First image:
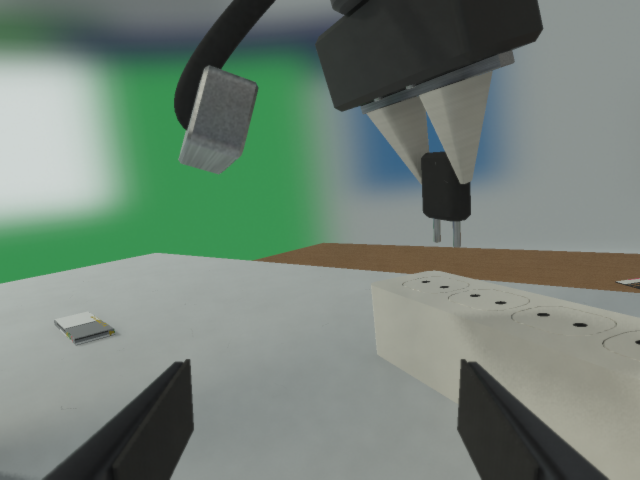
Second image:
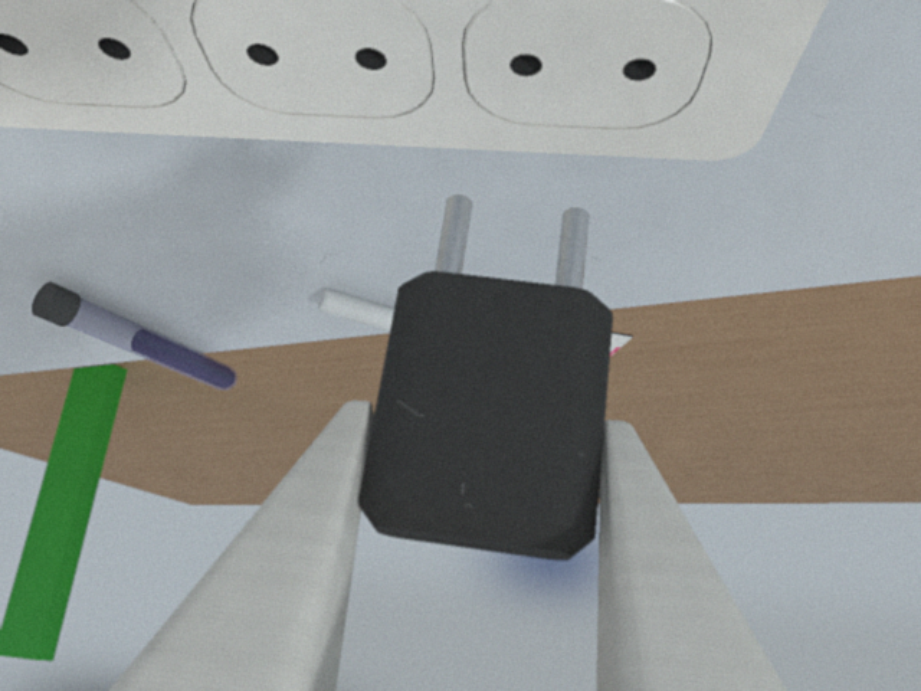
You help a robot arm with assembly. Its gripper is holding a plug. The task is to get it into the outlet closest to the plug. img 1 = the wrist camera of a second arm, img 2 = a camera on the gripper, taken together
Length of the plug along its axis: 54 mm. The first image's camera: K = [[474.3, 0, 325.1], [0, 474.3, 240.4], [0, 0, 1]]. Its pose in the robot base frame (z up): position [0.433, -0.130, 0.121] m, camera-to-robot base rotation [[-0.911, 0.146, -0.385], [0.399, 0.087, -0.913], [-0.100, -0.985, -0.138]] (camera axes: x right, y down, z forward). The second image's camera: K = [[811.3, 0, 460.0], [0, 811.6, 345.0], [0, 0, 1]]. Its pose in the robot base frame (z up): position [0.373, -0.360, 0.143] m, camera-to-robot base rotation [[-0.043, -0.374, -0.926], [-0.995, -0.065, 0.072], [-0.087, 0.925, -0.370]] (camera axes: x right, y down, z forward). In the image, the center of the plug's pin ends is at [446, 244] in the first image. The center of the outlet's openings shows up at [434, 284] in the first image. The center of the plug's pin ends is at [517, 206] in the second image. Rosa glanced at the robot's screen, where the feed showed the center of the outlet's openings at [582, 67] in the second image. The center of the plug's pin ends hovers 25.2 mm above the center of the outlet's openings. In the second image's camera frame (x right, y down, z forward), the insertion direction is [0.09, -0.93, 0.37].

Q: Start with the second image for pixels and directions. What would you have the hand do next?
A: Tilt the plug's rear end 3.1° right, pivoting on its tip. Move the plug 9.4 mm right and 3.7 mm toward the camera. Then guide it straight in.
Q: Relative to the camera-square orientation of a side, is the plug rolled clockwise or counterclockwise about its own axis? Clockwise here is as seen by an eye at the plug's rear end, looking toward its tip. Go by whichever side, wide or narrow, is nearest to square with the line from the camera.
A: counterclockwise
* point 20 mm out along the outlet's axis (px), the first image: [432, 252]
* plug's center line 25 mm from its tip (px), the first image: [445, 202]
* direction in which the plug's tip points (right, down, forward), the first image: [0.07, 0.98, 0.19]
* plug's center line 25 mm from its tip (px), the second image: [498, 348]
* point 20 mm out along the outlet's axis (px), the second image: [578, 167]
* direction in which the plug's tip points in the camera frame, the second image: [0.14, -0.92, 0.36]
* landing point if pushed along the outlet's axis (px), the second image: [526, 81]
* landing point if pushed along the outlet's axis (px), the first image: [449, 285]
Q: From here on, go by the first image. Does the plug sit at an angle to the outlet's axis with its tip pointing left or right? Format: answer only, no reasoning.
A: left
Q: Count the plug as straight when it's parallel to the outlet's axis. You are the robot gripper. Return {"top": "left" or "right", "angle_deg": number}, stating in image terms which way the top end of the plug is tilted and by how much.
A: {"top": "right", "angle_deg": 2.1}
